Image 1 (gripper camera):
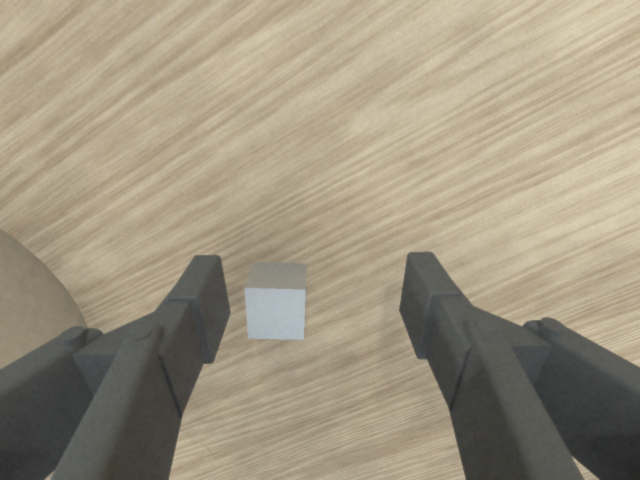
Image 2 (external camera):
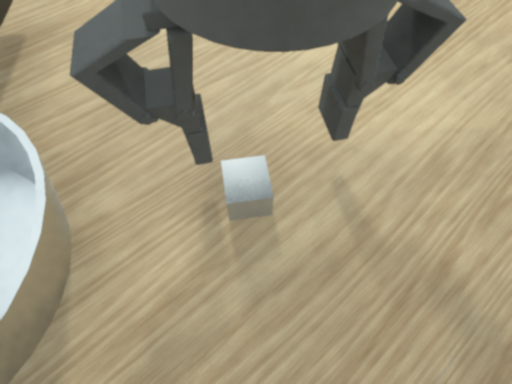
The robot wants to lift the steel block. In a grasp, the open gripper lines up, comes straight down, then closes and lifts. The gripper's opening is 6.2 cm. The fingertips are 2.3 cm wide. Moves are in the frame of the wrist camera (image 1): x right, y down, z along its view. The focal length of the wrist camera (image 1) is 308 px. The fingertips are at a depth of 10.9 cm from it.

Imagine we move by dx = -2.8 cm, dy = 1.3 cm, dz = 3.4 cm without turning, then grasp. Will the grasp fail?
No
